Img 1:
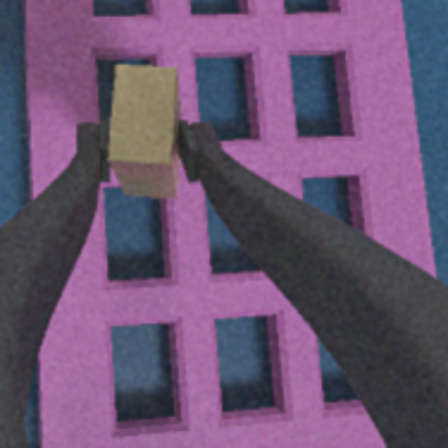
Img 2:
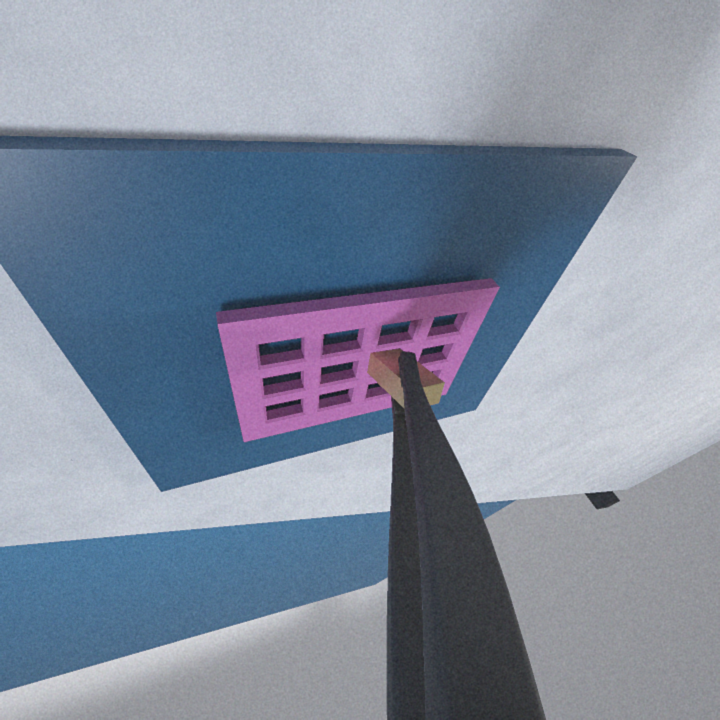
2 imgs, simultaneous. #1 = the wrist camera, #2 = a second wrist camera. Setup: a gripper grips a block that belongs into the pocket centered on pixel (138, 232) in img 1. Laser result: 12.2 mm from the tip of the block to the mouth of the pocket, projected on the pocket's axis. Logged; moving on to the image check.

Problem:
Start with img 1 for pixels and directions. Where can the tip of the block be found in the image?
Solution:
(154, 156)

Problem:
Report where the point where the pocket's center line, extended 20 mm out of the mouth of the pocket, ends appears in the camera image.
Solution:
(162, 233)

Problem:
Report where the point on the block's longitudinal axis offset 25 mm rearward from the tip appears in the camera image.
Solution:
(144, 120)

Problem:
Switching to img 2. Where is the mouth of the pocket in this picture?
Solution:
(344, 343)

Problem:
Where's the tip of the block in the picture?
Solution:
(383, 359)

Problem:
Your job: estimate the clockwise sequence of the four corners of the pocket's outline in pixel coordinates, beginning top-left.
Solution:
(324, 336), (365, 329), (362, 350), (322, 356)

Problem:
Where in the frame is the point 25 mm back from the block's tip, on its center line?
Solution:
(419, 390)

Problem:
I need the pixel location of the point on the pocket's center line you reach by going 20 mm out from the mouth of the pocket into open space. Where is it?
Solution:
(359, 377)

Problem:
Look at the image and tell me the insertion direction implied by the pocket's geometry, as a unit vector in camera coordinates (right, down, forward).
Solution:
[-0.34, -0.72, 0.61]

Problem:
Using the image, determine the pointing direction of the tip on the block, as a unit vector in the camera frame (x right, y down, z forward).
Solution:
[-0.51, -0.47, 0.72]

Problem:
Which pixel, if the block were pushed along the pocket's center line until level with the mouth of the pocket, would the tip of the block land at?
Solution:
(373, 340)

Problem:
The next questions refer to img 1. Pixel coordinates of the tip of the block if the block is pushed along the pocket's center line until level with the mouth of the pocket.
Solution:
(140, 161)

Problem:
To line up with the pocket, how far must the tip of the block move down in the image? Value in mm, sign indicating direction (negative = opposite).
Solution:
+14.1

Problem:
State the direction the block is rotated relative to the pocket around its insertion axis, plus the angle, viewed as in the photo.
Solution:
clockwise, 9°

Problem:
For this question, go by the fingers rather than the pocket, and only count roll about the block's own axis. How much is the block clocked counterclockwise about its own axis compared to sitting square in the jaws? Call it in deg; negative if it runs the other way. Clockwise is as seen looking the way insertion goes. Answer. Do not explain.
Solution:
-6

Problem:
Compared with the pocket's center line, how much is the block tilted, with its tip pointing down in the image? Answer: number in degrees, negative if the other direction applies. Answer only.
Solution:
+9

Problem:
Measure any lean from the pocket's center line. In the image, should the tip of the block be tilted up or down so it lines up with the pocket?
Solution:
up

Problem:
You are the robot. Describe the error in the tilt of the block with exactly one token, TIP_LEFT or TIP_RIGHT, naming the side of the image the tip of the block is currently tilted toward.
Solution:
TIP_RIGHT

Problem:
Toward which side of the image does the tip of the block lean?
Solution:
Right
